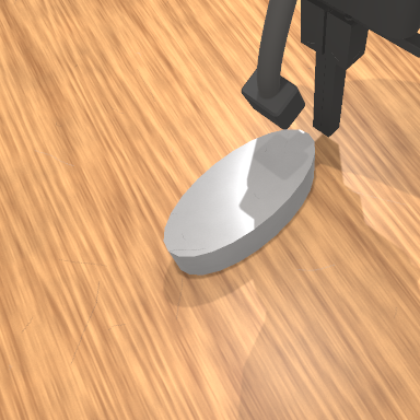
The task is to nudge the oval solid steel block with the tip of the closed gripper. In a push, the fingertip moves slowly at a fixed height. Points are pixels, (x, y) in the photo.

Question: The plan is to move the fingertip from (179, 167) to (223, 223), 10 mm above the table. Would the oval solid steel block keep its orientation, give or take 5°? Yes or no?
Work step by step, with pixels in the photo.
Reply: In the photo, it goes mostly down.
The center of mass is at (245, 200). Projected to the push's height, it's at (246, 205).
The push's line passes left of the center of mass.
Pushing down, left of the center of mass, turns it counterclockwise.
Answer: No
